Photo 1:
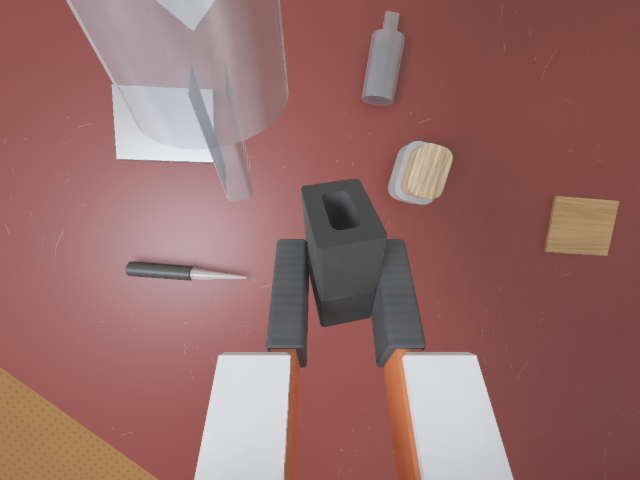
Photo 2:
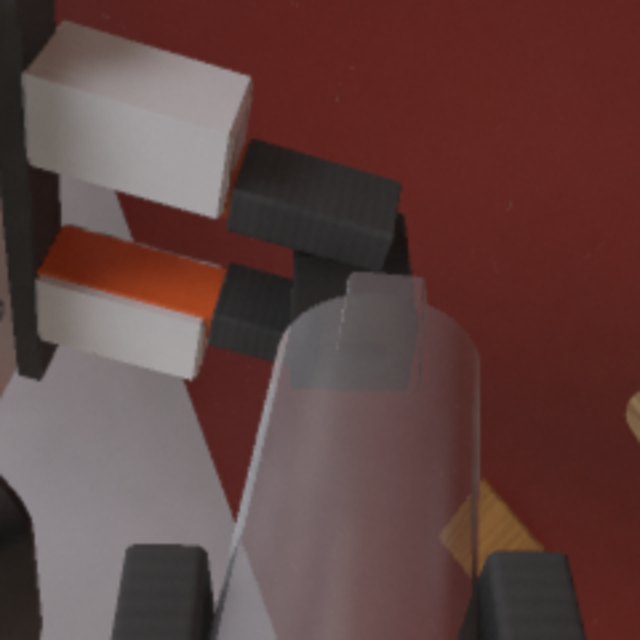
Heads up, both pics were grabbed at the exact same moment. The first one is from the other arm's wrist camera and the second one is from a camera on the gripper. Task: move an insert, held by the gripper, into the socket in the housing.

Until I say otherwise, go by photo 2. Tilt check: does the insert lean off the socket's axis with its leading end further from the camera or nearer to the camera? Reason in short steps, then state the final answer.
If it were straight, the insert would be seen about 36° from end-on
It's seen about 35° from end-on
Its tail end leans 36 - 35 = 1° nearer to the camera, so its leading end points further from the camera
So: further
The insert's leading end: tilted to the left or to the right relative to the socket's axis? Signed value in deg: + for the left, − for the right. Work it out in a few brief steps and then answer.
Leading end at x=387, y=288
50 mm back along its center line: x=356, y=532
If it were straight, that would be at x=409, y=538
The difference has a component of 52.3 px to the left
At about 8.18 px/mm, that's 52.3 / 8.18 = 6.4 mm
Its tail end leans asin(6.4 / 50) = 7° that way, so its leading end points to the right
So: -7
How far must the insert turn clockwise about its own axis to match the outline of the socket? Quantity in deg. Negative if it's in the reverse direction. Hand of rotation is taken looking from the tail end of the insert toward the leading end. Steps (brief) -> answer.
Across its leading end, its midline runs from x=350, y=285 to x=424, y=292
Matched to the socket, that would run from x=350, y=284 to x=424, y=292
So it's rolled about 0°
So: 0
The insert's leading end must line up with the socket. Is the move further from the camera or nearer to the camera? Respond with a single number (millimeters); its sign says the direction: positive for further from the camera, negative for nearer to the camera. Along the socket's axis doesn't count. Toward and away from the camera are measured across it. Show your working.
Photo 2: leading end at x=387, y=288, socket at x=352, y=358
Photo 1: leading end at x=239, y=181, socket at x=340, y=209
Let g be the gap along the axis, d the offset away from photo 2's camera, and s the offset to the right in photo 2
s ≈ 6.8 mm
In photo 2 it looks -10.4 mm out along the axis: 0.65 g + 0.76 d - 0.03 s = -10.4
In photo 1 it looks -22.4 mm across the axis (right is positive): 0.92 d - 0.4 s = -22.4
Solving: g = 9.3 mm, d = -21.4 mm
So: 21.4
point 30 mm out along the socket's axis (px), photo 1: x=344, y=75
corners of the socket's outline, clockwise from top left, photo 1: x=320, y=193, x=347, y=189, x=363, y=226, x=332, y=231
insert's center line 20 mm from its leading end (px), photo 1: x=211, y=90
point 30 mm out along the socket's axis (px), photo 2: x=357, y=477
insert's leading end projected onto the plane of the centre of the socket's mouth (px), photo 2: x=384, y=253
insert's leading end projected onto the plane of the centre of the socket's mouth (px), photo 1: x=248, y=213
